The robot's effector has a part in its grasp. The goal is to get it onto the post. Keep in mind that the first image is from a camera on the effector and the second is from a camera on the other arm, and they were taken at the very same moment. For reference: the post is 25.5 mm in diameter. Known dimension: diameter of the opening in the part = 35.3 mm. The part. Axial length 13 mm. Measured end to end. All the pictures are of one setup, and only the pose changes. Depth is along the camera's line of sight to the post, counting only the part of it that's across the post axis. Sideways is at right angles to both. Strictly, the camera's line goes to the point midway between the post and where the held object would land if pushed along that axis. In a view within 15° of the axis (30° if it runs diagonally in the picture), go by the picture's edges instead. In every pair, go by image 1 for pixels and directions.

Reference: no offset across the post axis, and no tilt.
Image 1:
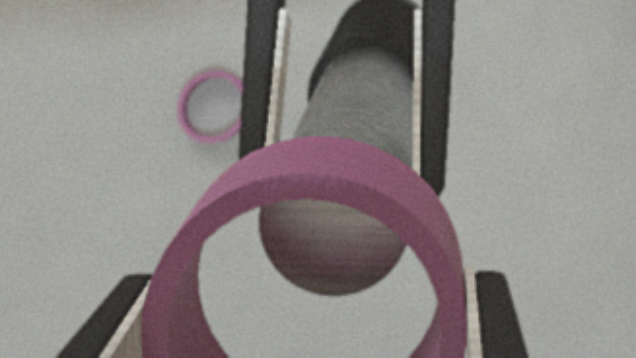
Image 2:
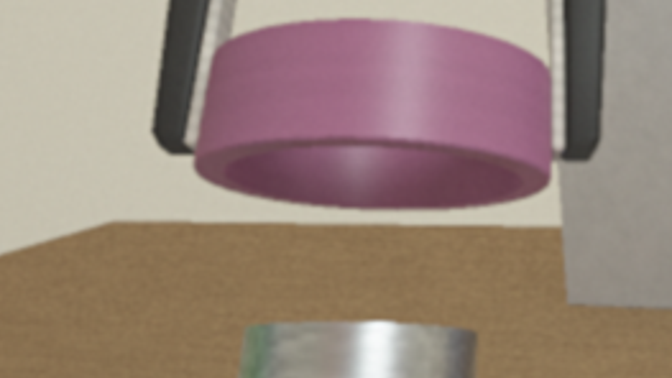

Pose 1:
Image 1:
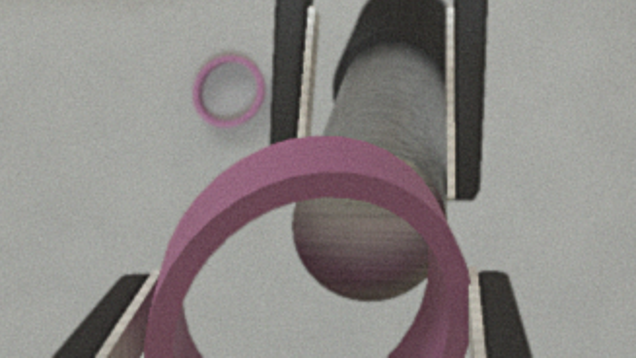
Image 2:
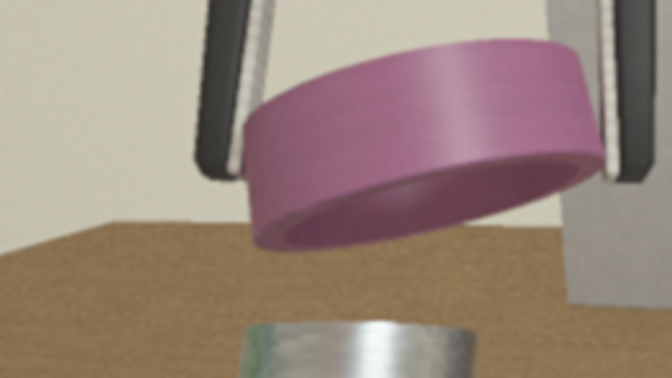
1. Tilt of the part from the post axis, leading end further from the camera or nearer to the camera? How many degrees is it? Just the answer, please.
further, 4.7 deg
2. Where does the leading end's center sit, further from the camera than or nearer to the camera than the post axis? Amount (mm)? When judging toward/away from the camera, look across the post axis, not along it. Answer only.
further, 2 mm
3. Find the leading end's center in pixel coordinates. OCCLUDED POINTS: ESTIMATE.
(310, 277)

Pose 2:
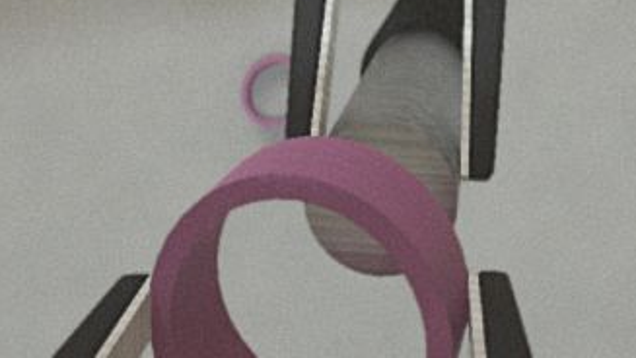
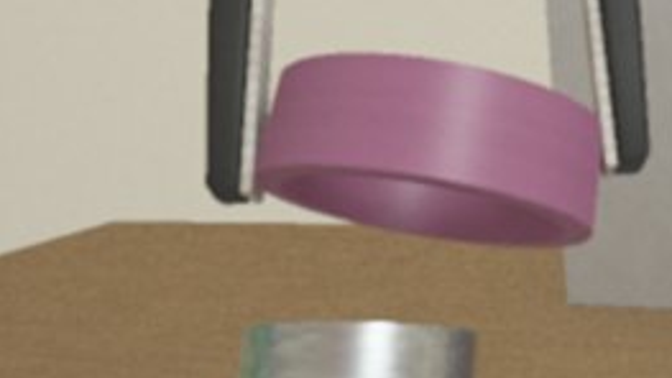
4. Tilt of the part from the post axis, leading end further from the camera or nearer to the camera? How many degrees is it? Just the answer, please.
nearer, 2.9 deg
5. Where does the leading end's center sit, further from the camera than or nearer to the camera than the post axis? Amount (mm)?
further, 7 mm
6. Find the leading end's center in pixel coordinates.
(328, 277)

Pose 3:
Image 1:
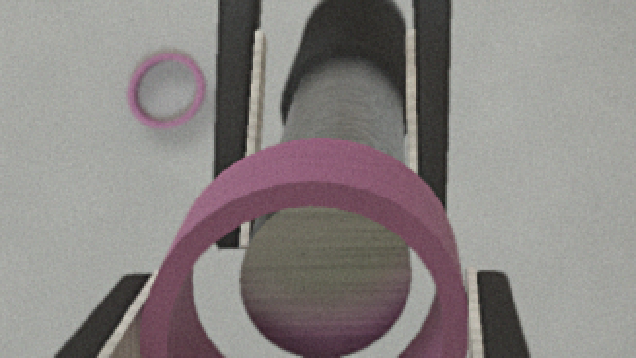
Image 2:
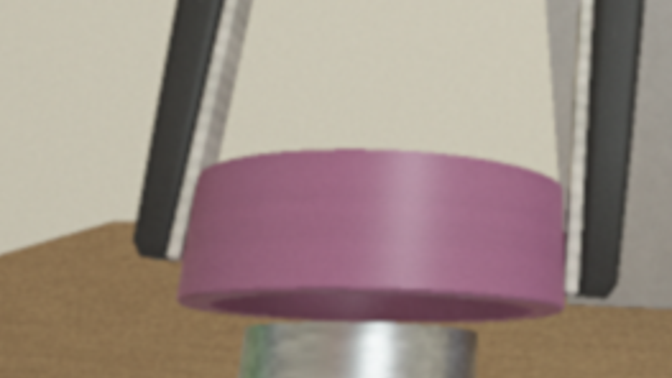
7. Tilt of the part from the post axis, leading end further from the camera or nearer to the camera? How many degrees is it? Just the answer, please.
further, 0.1 deg
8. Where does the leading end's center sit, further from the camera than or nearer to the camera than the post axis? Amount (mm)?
nearer, 2 mm
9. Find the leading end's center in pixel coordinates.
(316, 276)
